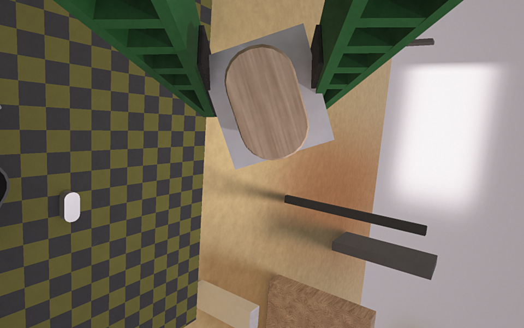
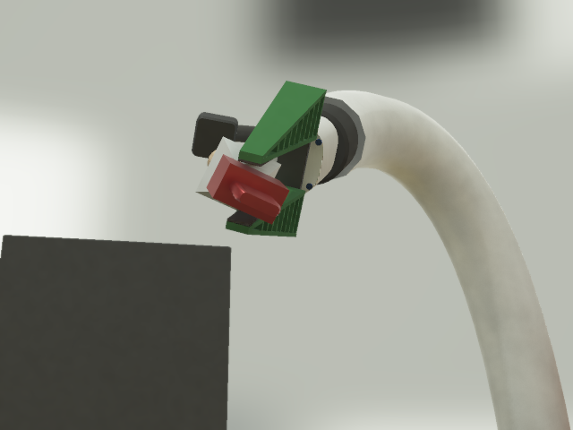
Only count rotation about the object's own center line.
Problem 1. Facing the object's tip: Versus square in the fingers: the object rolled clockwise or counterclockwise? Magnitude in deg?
Clockwise, 17°
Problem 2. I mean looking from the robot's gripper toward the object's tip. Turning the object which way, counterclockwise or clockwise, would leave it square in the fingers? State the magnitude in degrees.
Clockwise, 17°
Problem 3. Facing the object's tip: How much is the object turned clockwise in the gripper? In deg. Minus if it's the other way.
17
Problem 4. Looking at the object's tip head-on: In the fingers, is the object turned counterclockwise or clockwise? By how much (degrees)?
Clockwise, 17°
